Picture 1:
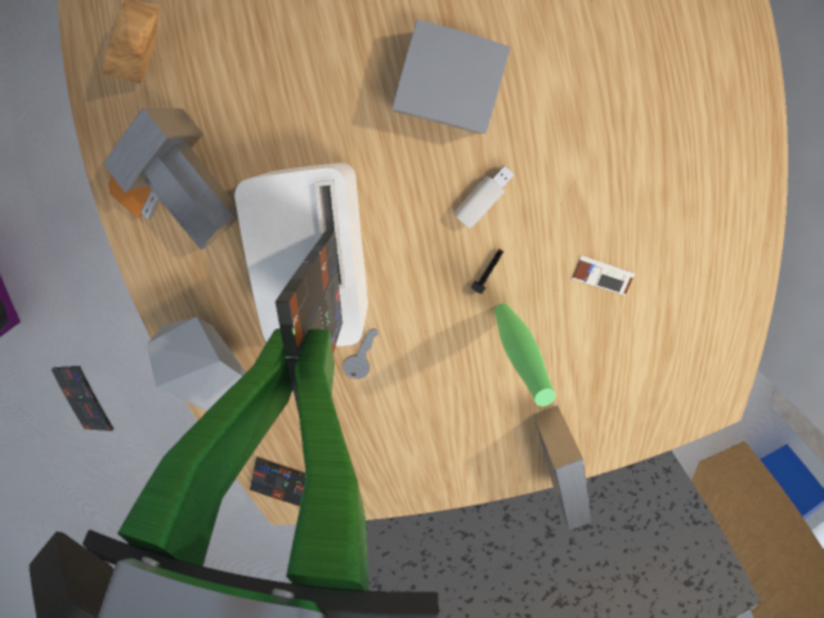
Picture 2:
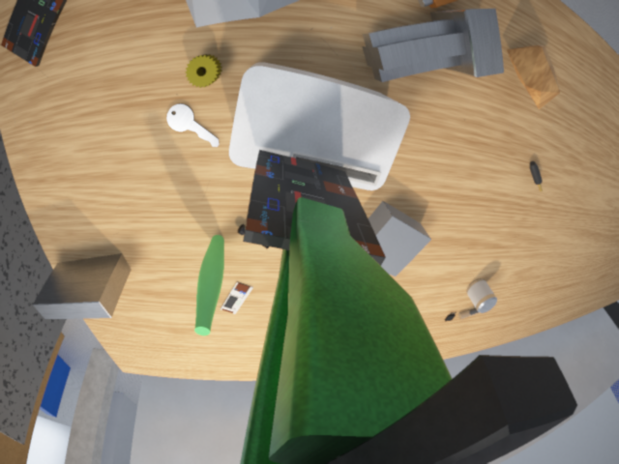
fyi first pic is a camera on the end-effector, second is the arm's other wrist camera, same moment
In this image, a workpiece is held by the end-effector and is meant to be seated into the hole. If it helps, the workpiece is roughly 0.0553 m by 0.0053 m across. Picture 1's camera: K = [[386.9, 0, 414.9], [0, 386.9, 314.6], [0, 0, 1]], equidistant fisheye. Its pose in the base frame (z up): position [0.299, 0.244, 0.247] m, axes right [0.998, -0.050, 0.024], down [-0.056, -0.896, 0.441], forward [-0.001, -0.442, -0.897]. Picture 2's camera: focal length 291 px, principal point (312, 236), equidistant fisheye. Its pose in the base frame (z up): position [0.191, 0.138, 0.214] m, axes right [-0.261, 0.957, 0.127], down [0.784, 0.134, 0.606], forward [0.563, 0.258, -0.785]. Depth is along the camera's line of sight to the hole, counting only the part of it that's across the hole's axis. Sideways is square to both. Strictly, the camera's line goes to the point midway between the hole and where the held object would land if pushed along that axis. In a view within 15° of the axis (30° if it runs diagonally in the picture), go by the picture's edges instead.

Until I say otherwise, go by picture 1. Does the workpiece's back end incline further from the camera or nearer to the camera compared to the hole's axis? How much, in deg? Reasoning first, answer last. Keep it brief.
If it were straight, the workpiece would be seen about 23° from end-on
It's seen about 25° from end-on
Its back end leans 25 - 23 = 2° further from the camera, so its tip points nearer to the camera
Answer: Further, 2°

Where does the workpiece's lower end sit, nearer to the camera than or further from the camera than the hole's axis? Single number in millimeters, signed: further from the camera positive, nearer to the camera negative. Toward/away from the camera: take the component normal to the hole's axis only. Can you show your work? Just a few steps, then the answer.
Picture 1: tip at (334, 279), hole at (329, 236)
Picture 2: tip at (302, 163), hole at (337, 170)
Let g be the gap along the axis, d the offset away from picture 1's camera, and s the offset to the right in picture 1
s ≈ 13.6 mm
In picture 1 it looks 17.7 mm out along the axis: 0.31 g + 0.95 d - 0.1 s = 17.7
In picture 2 it looks -13.2 mm out along the axis: 0.46 g - 0.86 d + 0.2 s = -13.2
Solving: g = 1.8 mm, d = 19.5 mm
Answer: 19.5

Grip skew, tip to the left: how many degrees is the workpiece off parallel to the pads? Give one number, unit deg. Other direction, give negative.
1

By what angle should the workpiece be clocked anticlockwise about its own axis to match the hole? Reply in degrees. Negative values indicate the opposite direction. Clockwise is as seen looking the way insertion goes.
3
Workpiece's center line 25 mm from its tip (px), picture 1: (325, 298)
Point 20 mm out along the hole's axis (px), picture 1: (322, 247)
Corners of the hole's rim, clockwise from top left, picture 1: (318, 186), (329, 185), (341, 284), (331, 285)
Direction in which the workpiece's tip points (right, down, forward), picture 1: [-0.01, -0.47, 0.88]
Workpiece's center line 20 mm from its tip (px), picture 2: (304, 177)
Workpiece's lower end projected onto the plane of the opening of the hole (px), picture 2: (301, 162)
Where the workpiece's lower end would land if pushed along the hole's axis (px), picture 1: (334, 277)
